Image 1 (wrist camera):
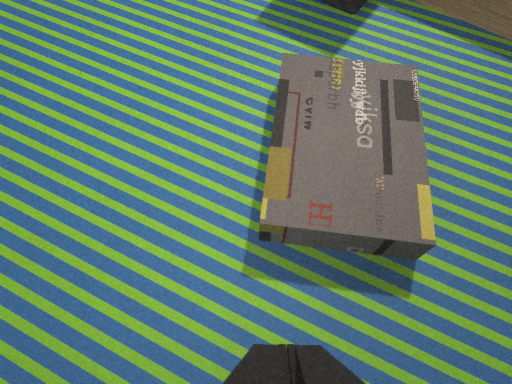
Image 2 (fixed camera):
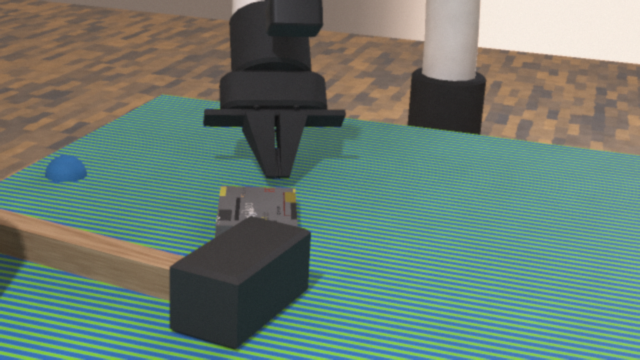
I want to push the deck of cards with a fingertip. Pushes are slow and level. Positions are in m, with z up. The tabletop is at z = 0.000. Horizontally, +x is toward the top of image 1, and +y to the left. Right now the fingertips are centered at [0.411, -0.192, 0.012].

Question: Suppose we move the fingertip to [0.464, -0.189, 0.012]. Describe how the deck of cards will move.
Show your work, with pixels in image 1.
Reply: The push goes from [286, 352] to [274, 195].
In image 1, it goes mostly up.
The center of mass is at [343, 147]. Projected to the push's height, it's at [345, 142].
The push's line passes left of the center of mass.
Pushing up, left of the center of mass, turns it clockwise.
Answer: It slides, and turns clockwise by about 10° (seen from above).

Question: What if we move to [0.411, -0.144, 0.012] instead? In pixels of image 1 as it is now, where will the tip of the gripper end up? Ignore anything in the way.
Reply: [128, 352]

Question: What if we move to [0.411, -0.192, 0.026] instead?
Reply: [290, 348]
